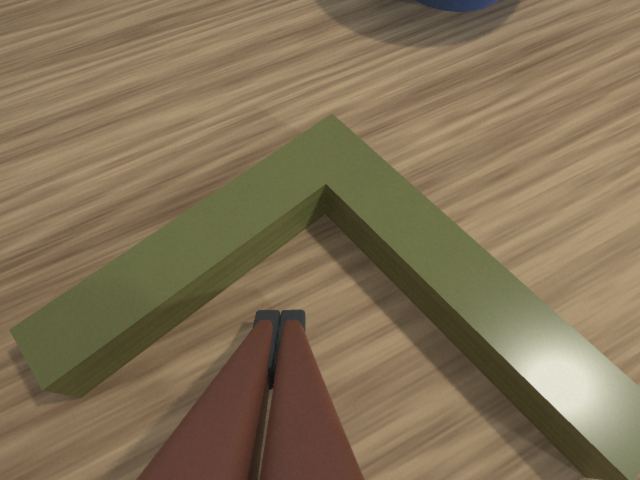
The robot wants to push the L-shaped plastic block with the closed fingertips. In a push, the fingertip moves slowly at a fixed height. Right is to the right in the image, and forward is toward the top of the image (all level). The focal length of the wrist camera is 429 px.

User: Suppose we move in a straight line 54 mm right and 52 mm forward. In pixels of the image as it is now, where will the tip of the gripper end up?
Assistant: (414, 198)

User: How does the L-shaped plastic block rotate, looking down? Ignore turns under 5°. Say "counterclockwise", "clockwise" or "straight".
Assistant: straight

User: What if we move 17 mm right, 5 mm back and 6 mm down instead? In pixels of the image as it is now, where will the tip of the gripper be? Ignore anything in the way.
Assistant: (328, 339)

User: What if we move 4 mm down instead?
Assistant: (282, 323)

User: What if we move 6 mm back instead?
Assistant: (280, 338)
